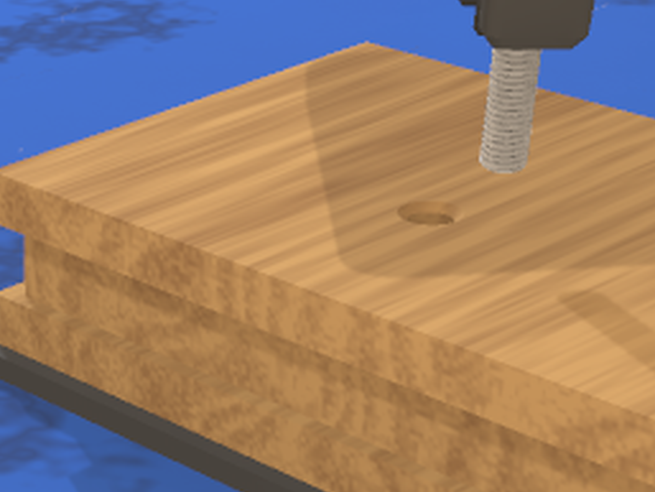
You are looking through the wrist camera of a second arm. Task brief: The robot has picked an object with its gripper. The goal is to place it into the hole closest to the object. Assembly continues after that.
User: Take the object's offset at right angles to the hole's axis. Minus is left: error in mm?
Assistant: 7.2 mm
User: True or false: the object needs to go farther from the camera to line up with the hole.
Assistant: True
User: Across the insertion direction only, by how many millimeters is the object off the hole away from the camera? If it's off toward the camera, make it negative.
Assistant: -7.2 mm
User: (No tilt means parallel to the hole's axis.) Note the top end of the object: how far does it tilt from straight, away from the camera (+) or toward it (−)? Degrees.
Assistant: -11°
